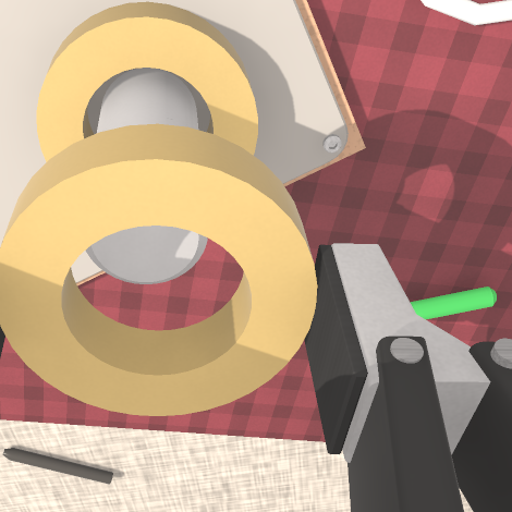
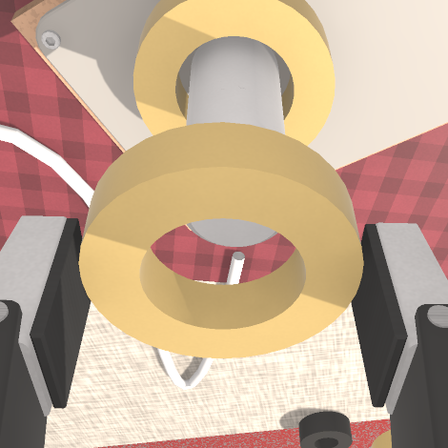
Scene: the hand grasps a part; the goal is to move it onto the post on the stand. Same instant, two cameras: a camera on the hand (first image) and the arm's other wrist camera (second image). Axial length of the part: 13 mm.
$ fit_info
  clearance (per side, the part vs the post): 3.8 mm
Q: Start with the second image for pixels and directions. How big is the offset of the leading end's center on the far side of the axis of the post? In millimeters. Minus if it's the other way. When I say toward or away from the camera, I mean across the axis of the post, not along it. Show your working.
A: The second image: leading end at (223, 234), post at (236, 213)
The first image: leading end at (158, 264), post at (144, 238)
Let g be the gap along the axis, d the offset away from the second image's camera, and s the offset to the right in the second image
s ≈ -2.7 mm
In the second image it looks 4.4 mm out along the axis: 0.67 g + 0.74 d + 0.01 s = 4.4
In the first image it looks 4.6 mm out along the axis: 0.54 g - 0.84 d + 0.04 s = 4.6
Solving: g = 7.5 mm, d = -0.8 mm
Answer: -0.8
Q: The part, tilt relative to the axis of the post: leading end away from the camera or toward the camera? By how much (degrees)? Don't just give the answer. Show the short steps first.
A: If it were straight, the part would be seen about 44° from end-on
It's seen about 44° from end-on
Its rear end leans 44 - 44 = 0°
Answer: 0°
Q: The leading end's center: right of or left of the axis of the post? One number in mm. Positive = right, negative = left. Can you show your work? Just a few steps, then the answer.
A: Leading end at (223, 234), post at (236, 213)
Gap along the axis ≈ 7.5 mm
Pushed straight on, it lands at (223, 210)
Its miss has a component of 12.4 px left
Scale that way ≈ 4.52 px/mm
Offset = 12.4 / 4.52 = 2.7 mm
Answer: -2.7
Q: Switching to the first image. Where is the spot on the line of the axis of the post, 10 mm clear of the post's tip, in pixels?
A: (143, 267)
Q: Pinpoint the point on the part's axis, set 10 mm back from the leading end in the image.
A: (157, 296)
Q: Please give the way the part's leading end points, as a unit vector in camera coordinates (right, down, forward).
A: [-0.04, -0.63, 0.78]
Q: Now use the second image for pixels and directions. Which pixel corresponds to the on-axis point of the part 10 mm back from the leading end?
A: (223, 268)
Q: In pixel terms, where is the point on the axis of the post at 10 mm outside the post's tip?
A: (236, 245)
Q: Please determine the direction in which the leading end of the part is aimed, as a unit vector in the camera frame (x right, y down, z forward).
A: [-0.05, -0.75, 0.65]
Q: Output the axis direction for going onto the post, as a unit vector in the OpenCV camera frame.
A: [-0.04, -0.75, 0.65]
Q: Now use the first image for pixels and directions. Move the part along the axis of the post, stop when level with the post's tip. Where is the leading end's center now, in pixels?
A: (158, 242)
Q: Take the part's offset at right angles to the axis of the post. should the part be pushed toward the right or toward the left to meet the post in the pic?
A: toward the left
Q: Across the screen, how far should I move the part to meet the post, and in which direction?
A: 2.8 mm to the left
